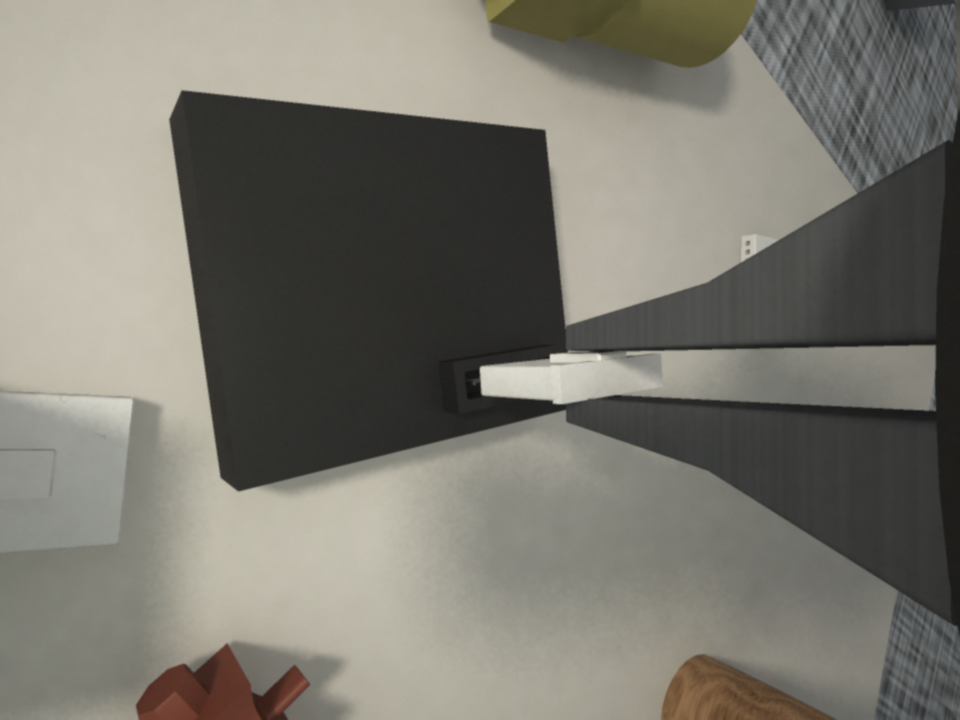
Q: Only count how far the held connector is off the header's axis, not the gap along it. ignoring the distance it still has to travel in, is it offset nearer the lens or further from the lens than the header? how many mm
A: nearer the lens, 3 mm
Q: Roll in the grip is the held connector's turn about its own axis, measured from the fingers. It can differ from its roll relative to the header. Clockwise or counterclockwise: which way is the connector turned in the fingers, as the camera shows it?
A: counterclockwise
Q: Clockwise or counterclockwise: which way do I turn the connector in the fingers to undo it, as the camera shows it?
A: clockwise
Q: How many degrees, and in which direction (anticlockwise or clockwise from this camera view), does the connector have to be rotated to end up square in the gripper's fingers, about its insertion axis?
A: 5°, clockwise
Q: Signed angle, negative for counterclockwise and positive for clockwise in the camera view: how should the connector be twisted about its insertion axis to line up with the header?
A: -3°
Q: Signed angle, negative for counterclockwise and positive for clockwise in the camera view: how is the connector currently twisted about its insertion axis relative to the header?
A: 3°
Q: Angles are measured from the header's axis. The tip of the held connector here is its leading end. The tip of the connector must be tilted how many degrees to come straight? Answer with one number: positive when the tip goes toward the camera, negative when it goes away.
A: -2°
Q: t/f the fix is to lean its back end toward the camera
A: true
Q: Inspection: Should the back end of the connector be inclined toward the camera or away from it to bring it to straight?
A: The back end should be inclined 2° toward the camera.
